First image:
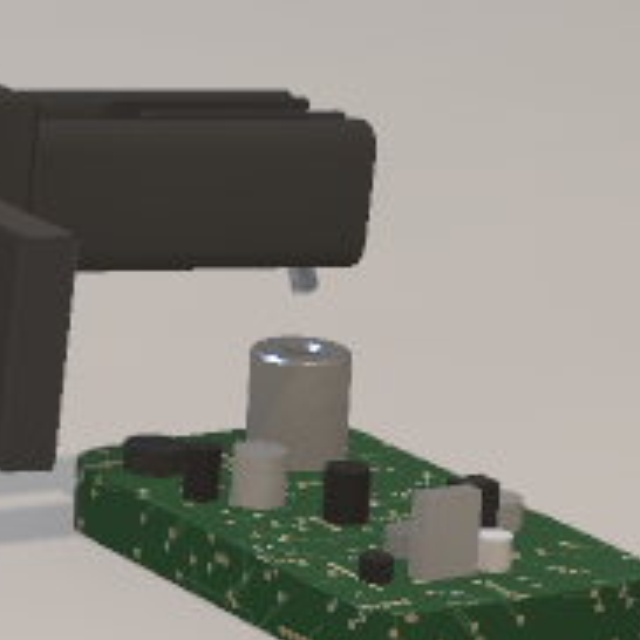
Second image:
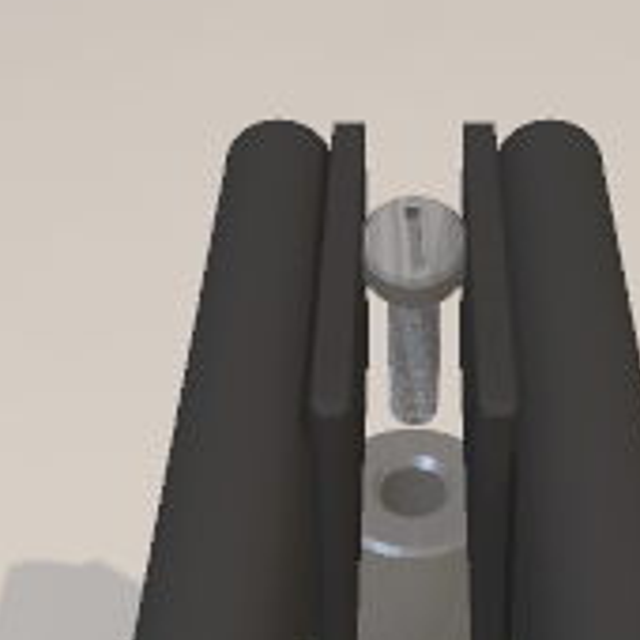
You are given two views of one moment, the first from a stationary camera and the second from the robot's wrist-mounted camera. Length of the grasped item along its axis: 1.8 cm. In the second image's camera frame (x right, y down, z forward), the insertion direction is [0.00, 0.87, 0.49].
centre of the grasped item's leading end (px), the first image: (305, 288)
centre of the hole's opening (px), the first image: (301, 348)
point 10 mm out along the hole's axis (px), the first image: (307, 256)
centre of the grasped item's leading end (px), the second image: (414, 404)
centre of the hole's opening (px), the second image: (413, 485)
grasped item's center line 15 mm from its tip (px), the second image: (414, 266)
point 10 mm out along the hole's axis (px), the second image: (413, 361)
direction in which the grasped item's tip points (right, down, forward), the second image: [0.00, 0.67, 0.74]
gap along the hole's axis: 6.6 mm
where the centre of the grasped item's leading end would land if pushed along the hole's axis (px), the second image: (413, 485)
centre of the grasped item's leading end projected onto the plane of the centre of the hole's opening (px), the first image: (302, 348)
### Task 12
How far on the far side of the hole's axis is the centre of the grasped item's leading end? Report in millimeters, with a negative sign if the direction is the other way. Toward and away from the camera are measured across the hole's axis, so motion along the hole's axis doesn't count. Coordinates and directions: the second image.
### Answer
0.0
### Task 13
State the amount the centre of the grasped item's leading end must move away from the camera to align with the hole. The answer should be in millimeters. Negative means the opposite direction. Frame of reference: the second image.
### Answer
0.0
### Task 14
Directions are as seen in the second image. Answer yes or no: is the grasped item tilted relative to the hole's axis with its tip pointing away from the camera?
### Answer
yes
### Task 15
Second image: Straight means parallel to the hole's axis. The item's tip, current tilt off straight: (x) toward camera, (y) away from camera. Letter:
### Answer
y
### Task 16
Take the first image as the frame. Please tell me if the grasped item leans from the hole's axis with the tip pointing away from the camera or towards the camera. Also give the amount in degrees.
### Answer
away, 10°
